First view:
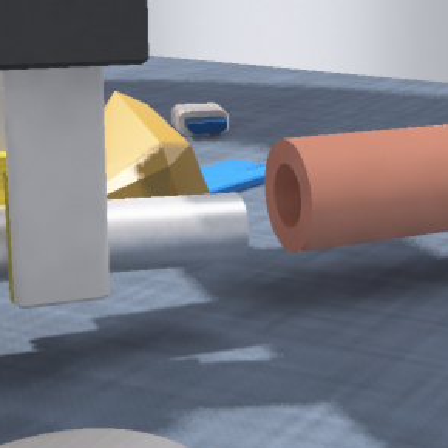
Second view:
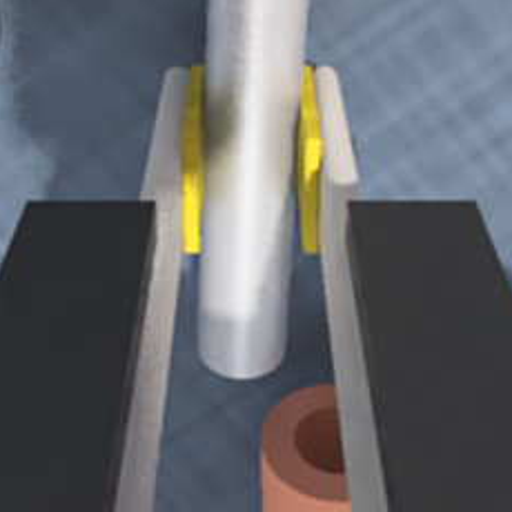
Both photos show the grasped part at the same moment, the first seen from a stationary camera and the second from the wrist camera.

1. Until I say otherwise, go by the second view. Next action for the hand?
Tilt the grasped part's rear end 4° left, pivoting on its leading end. Shift the grasped part 16 mm right and 1 mm closer to the camera. Then push it straight in.
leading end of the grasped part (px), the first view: (237, 227)
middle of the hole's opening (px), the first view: (287, 195)
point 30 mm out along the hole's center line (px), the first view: (157, 210)
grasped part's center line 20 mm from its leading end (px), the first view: (140, 234)
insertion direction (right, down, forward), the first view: [0.87, -0.11, 0.48]
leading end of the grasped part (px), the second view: (241, 345)
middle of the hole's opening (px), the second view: (336, 438)
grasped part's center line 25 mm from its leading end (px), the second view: (247, 215)
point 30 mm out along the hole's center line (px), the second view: (337, 287)
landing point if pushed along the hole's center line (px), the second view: (244, 435)
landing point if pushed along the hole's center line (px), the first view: (317, 217)
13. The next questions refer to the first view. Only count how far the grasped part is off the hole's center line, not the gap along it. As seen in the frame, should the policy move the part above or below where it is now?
Above
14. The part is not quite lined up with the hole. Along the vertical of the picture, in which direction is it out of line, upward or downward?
Downward
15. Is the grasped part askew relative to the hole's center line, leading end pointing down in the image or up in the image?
down
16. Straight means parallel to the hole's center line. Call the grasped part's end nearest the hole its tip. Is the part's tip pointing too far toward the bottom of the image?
Yes
